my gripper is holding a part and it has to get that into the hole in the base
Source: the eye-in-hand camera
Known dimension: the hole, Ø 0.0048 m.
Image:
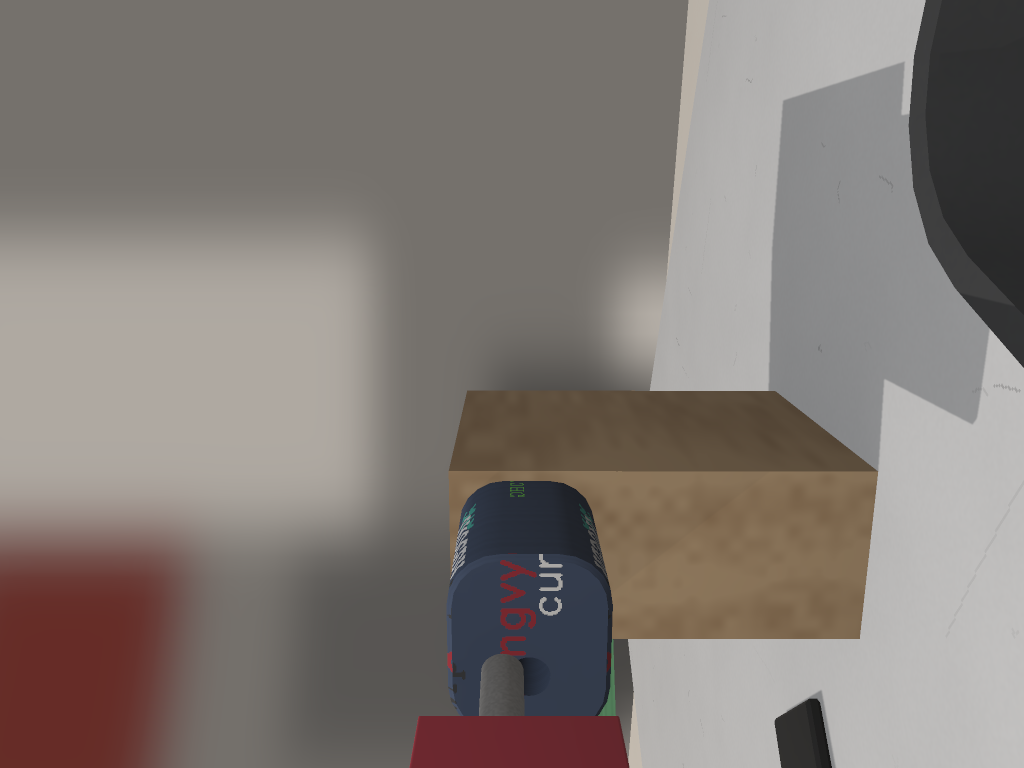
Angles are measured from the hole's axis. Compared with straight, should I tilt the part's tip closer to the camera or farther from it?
Farther from the camera.
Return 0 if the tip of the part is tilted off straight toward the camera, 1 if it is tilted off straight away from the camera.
0
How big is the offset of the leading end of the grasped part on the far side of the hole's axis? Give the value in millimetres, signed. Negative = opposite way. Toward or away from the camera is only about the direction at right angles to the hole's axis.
-2.6
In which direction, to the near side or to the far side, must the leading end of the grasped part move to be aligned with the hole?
Far side
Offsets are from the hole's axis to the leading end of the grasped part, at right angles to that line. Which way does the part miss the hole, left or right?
left
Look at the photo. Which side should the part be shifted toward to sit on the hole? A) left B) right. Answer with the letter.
B
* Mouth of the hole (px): x=529, y=676
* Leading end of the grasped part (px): x=502, y=671
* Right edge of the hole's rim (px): x=550, y=676
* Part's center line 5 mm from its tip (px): x=501, y=703
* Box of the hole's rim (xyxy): [507, 657, 550, 695]
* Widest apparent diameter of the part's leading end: 42 px
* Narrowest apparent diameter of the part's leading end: 36 px
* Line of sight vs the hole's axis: 33.2°
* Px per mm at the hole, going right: 9.0
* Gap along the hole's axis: 3.1 mm
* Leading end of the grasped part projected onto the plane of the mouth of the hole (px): x=502, y=655
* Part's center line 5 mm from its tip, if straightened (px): x=501, y=700
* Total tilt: 3.9°
